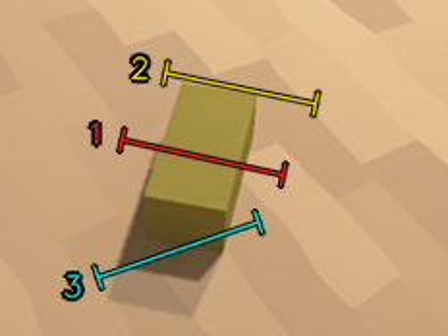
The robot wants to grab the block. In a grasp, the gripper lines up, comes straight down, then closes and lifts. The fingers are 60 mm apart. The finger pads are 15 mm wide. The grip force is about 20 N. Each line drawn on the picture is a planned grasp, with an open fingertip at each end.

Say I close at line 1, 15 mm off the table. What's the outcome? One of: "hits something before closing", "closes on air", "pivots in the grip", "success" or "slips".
success
